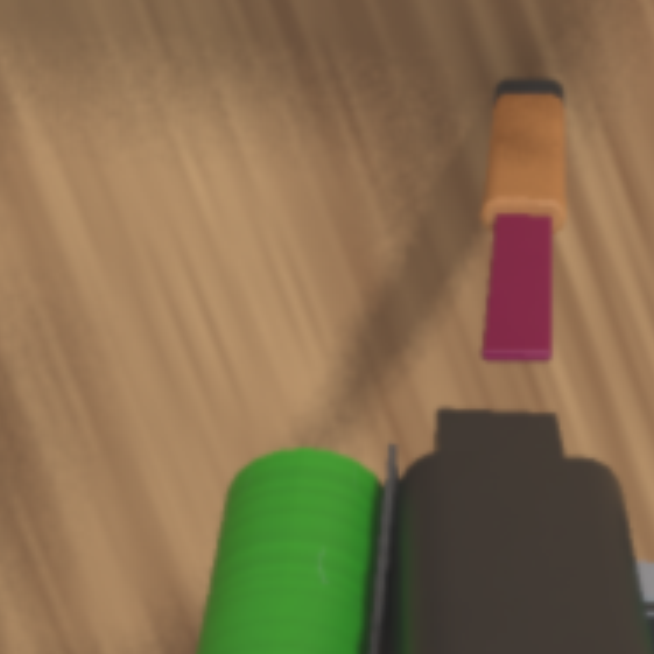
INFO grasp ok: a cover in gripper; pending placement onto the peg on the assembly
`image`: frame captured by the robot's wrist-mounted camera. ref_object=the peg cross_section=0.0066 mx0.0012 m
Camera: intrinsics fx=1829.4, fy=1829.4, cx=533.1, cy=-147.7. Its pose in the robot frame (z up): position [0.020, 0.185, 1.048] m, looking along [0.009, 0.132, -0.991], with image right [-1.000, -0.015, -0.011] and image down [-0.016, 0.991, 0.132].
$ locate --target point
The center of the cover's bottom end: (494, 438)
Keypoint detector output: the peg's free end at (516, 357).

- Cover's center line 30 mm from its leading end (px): (516, 621)
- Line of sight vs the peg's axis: 23 deg
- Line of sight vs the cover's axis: 25 deg
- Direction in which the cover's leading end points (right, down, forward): [-0.07, -0.13, 0.99]
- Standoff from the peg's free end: 8.1 mm
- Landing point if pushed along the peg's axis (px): (497, 399)

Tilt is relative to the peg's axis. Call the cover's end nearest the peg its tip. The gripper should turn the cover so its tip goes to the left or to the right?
So the tip goes to the right.

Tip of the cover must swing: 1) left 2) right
2

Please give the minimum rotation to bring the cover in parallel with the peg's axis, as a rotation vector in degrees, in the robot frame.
[0, 5, 0]

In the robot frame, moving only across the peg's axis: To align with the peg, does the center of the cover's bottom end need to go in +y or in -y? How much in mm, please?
-y, 4.1 mm

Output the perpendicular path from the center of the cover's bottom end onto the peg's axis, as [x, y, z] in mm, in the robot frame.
[-1.7, -4.1, 0.0]

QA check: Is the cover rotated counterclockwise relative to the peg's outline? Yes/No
No

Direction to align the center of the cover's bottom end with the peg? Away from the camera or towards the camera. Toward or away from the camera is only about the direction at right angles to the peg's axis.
Towards

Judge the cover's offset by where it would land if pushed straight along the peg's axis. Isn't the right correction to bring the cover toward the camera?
Yes

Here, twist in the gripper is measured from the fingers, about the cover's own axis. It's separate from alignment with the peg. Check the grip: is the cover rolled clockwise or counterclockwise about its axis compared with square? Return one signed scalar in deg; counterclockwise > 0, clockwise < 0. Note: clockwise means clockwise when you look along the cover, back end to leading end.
-5

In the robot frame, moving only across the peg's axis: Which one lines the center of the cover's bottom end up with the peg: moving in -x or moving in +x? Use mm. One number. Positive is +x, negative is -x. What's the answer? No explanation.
-1.7

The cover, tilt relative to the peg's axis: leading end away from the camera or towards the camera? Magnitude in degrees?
Away, 1 deg

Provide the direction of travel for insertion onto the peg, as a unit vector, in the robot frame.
[0.00, 0.00, -1.00]
